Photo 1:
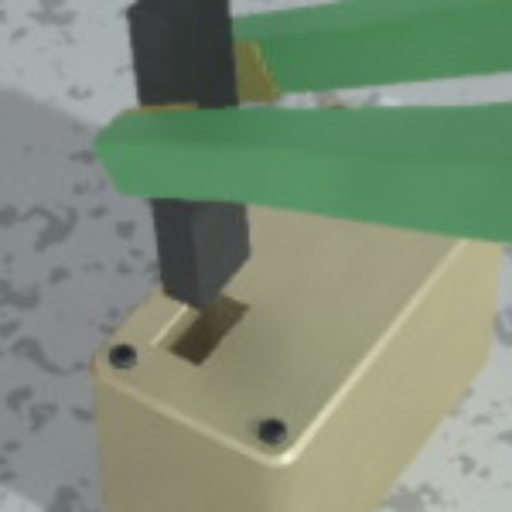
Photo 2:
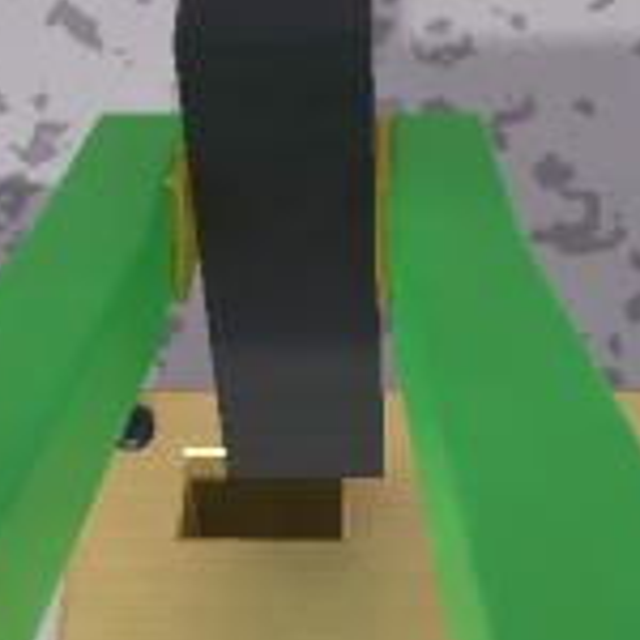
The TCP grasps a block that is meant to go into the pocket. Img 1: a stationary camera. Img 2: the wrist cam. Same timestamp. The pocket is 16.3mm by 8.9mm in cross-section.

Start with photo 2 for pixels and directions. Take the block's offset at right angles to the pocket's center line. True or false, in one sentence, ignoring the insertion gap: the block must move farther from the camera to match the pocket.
False, it must not move farther from the camera.

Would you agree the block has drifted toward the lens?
No

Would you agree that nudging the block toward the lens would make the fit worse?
No

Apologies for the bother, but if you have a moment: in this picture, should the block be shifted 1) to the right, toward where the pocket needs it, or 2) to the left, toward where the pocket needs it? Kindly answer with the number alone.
2

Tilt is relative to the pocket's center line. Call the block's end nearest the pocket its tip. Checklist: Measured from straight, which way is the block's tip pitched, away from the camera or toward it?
The tip is pitched 3° toward the camera.
